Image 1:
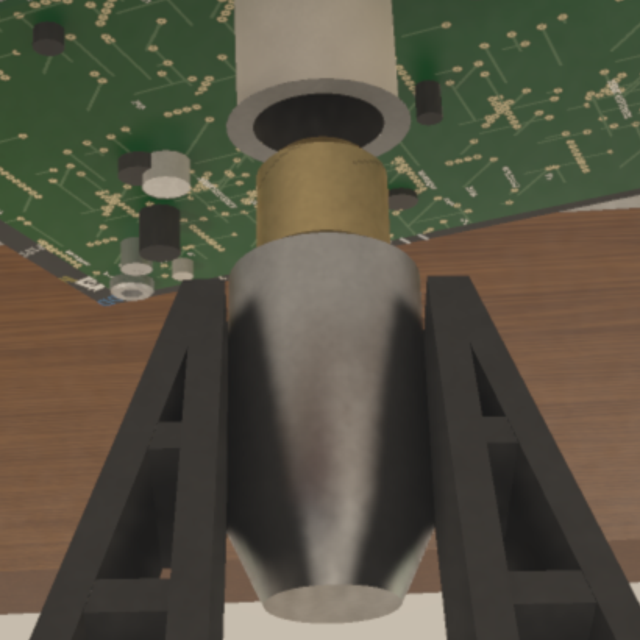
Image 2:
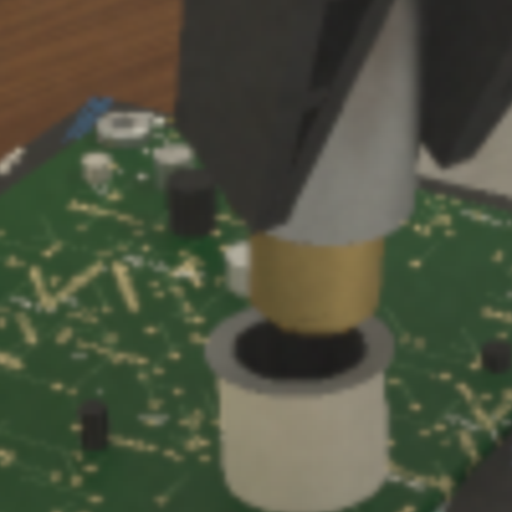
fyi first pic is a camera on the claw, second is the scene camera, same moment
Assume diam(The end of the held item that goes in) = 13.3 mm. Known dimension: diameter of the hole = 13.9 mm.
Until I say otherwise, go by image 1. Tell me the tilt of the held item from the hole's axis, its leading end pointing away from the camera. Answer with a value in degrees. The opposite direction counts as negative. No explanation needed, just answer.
7
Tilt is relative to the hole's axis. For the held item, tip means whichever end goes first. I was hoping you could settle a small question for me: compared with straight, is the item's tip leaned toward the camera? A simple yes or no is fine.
No
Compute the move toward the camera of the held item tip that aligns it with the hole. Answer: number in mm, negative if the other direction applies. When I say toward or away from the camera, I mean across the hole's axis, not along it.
-2.4
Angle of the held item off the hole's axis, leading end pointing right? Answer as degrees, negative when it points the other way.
1
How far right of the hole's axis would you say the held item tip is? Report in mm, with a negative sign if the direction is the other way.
0.1
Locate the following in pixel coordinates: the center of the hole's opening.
(318, 126)
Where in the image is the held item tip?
(321, 163)
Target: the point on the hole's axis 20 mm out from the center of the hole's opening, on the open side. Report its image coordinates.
(327, 302)
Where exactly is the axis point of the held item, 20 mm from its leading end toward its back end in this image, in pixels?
(325, 336)
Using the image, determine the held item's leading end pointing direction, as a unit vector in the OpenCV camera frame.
[-0.02, -0.89, 0.45]
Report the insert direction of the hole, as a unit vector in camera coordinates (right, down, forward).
[-0.05, -0.94, 0.34]
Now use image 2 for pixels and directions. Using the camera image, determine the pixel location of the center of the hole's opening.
(300, 347)
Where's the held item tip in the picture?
(312, 309)
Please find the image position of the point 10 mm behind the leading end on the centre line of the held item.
(317, 226)
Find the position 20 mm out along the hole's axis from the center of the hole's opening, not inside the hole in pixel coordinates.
(292, 174)
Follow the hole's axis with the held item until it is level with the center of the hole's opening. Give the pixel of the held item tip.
(314, 356)
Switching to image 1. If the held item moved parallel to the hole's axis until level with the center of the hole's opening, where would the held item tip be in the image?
(318, 114)
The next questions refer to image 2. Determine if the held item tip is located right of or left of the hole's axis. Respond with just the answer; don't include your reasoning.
Right
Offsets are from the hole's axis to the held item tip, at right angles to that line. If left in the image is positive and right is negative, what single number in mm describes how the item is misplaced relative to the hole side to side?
-1.4 mm
